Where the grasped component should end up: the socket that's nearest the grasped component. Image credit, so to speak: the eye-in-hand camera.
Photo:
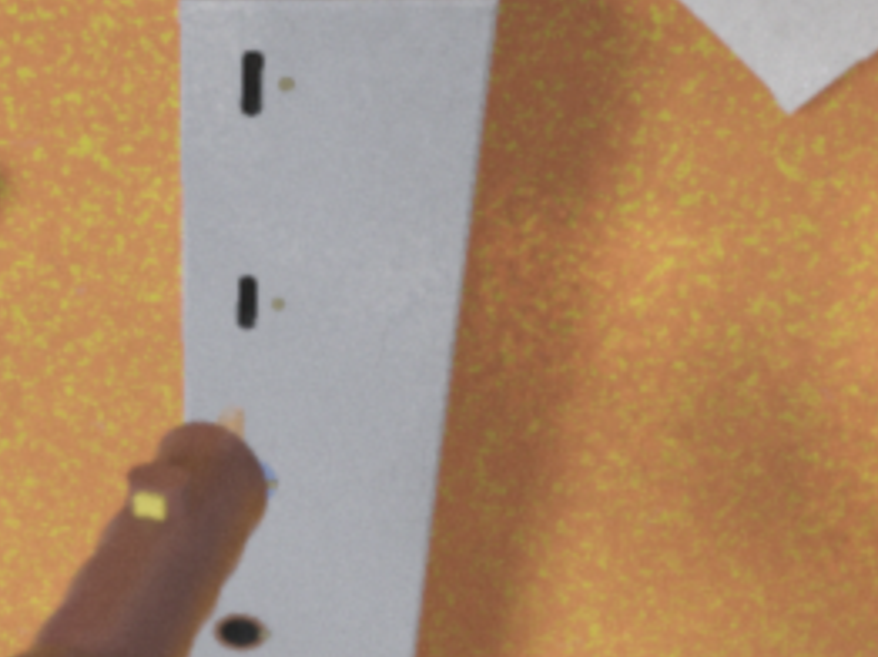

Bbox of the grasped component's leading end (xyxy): [225, 405, 245, 473]
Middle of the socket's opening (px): (252, 83)

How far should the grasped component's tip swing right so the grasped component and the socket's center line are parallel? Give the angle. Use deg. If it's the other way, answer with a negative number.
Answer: -16

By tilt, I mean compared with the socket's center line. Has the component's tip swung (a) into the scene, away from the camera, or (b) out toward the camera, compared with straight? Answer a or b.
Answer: a
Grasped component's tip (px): (235, 439)

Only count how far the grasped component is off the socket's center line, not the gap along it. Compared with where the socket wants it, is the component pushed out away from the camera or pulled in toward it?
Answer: Pushed out

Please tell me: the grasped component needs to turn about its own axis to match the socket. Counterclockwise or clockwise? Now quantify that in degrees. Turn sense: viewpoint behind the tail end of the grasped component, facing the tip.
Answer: Clockwise, 3°

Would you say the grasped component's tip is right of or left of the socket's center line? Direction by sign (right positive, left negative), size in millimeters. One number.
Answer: 0.9
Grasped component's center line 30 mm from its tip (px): (126, 625)
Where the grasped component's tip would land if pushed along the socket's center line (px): (256, 124)
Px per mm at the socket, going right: 8.1

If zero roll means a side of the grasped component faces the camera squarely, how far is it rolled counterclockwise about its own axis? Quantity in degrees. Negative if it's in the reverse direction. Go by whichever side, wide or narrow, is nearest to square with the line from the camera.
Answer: 26
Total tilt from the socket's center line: 17°
